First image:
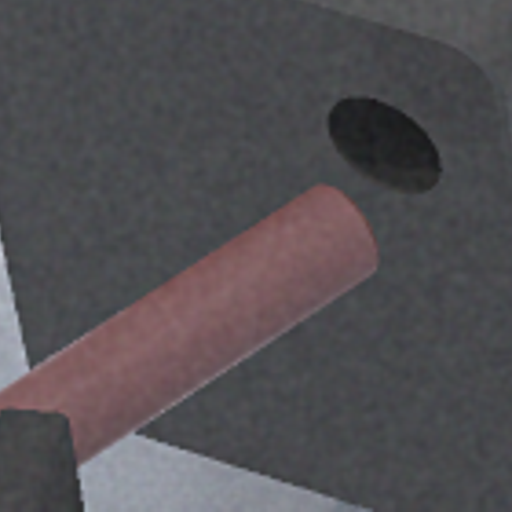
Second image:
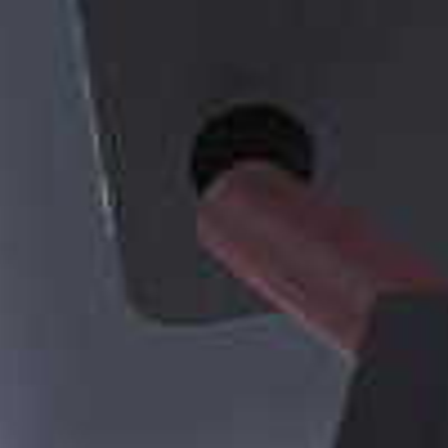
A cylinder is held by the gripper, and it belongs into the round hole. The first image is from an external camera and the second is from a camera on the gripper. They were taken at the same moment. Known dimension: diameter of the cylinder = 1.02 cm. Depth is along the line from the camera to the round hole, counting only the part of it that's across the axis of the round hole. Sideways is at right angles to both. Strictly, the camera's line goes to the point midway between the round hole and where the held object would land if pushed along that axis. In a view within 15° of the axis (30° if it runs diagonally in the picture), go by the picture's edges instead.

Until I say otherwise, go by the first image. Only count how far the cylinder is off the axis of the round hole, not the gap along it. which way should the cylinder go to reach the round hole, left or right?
left
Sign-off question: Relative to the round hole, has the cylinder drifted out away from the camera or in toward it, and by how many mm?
In toward the camera, 1.2 mm
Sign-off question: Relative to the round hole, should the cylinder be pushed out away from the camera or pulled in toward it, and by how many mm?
Out away from the camera, 1.2 mm
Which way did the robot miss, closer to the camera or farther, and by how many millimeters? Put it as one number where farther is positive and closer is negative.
-1.2 mm
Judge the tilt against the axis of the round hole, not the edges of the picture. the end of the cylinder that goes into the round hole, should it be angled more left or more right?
left
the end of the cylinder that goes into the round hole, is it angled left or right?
right
